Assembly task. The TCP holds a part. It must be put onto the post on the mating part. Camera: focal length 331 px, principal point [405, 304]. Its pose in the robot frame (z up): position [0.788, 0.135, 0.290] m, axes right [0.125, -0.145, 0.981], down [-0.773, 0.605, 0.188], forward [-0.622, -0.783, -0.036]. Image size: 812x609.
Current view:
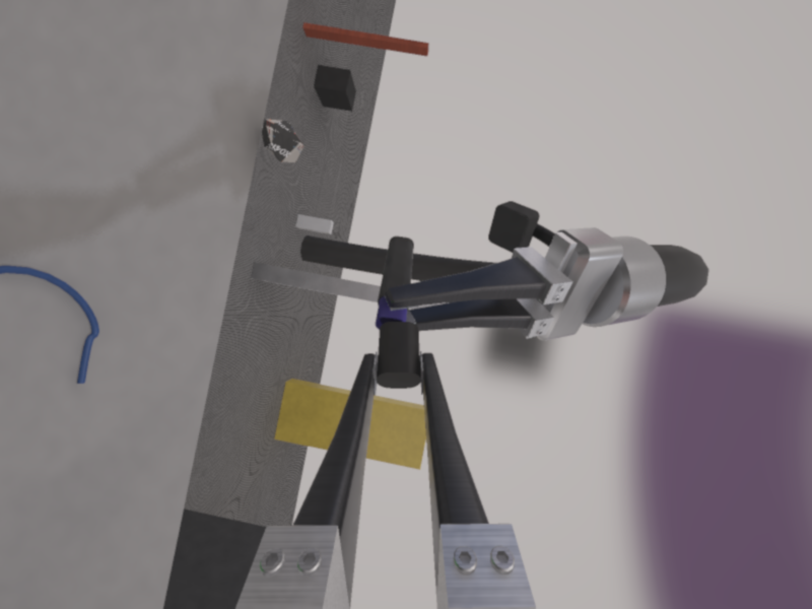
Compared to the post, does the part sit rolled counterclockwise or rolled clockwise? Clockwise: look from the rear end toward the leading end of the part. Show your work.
Across its leading end, its midline runs from [379, 330] to [418, 330]
Matched to the post, that would run from [379, 328] to [418, 331]
So it's rolled about 6° counterclockwise
Answer: Counterclockwise

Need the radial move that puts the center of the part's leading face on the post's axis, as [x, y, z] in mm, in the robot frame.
[-2.9, 0.5, -5.6]

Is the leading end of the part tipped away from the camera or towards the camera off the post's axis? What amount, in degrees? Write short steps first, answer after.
Leading end at [399, 330]
30 mm back along its center line: [398, 374]
If it were straight, that would be at [395, 369]
The difference has a component of 5.3 px away from the camera
At about 1.24 px/mm, that's 5.3 / 1.24 = 4.3 mm
Its rear end leans asin(4.3 / 30) = 8° that way, so its leading end points towards the camera
Answer: 8° towards

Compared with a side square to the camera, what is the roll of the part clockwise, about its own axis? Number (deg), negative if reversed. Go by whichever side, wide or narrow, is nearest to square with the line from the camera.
-1

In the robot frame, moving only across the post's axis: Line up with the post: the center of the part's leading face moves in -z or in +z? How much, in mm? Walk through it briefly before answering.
Move right ≈ -5.7 mm, along [0.02, -0.09, 1.00]
Move away from the camera ≈ 2.8 mm, along [-1.00, 0.00, 0.02]
z: -5.7 × 1.0 + 2.8 × 0.02 = -5.6 mm
Answer: 5.6 mm -z

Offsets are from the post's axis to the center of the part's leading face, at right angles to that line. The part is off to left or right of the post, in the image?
Right

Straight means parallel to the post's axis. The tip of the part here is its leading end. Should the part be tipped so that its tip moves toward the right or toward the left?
Its tip should move toward the right.

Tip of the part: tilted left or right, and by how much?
Left by 4°

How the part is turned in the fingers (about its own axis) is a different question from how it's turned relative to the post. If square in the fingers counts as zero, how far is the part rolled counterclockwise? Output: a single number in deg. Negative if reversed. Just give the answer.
-1

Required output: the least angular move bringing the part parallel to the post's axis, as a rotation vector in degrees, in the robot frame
[-5, 1, -8]
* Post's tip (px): [390, 325]
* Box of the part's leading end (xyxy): [379, 321, 418, 338]

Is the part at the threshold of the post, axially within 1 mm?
No
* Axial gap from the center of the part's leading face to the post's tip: 6.7 mm
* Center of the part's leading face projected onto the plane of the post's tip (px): [399, 322]
